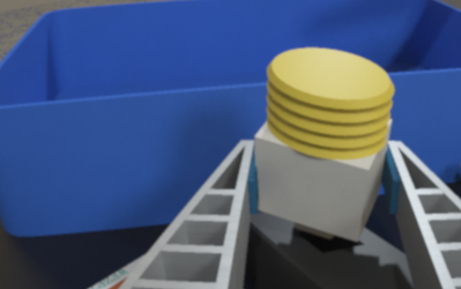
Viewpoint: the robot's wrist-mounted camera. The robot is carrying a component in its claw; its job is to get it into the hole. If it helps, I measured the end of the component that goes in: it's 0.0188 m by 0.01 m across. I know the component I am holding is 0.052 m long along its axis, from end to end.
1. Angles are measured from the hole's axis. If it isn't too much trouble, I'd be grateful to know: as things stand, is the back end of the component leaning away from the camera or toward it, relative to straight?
Toward
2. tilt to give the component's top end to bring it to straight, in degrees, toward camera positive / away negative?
-12°
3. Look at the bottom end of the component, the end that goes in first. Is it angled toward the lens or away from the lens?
away
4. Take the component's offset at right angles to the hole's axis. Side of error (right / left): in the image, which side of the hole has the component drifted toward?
Left
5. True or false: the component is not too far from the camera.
False
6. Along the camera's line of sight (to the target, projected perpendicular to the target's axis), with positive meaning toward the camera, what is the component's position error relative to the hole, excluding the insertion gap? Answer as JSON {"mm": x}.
{"mm": -2.1}
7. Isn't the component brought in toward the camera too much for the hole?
No
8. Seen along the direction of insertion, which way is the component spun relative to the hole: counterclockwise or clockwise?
It's spun counterclockwise.
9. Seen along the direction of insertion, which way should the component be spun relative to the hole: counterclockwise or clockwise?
It should be spun clockwise.
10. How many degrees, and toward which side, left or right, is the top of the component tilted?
2 degrees, right
